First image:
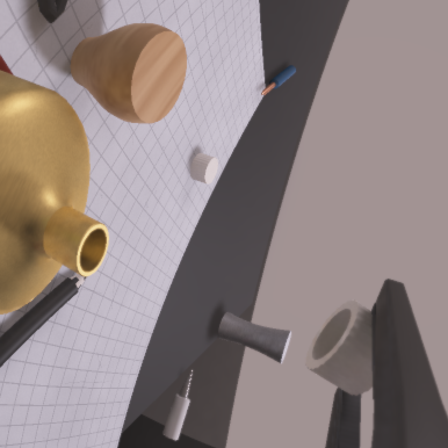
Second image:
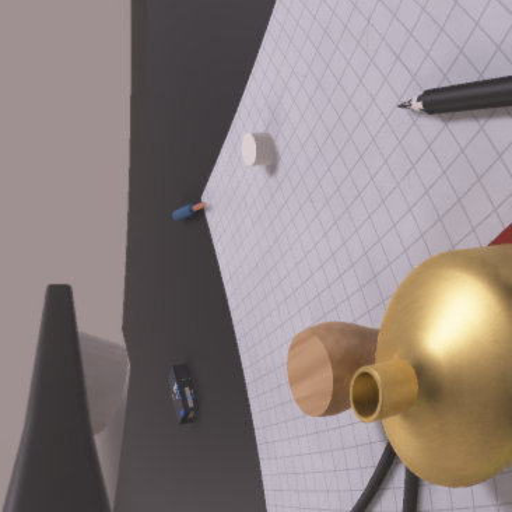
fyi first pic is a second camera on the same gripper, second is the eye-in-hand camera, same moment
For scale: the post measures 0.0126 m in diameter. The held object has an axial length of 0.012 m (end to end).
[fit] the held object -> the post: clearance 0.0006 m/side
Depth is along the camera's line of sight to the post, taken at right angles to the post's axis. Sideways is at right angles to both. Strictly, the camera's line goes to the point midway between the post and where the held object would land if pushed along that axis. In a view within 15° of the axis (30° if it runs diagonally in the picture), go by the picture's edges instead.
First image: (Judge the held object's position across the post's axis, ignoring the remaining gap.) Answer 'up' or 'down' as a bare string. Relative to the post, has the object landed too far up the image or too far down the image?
up
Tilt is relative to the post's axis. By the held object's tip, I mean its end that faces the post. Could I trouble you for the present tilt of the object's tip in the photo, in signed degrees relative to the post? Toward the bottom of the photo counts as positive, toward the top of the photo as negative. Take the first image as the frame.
-17°
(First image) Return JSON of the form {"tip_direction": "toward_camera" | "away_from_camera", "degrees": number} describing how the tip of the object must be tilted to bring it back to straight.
{"tip_direction": "away_from_camera", "degrees": 13}
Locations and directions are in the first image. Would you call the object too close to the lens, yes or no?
No
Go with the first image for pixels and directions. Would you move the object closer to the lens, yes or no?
Yes
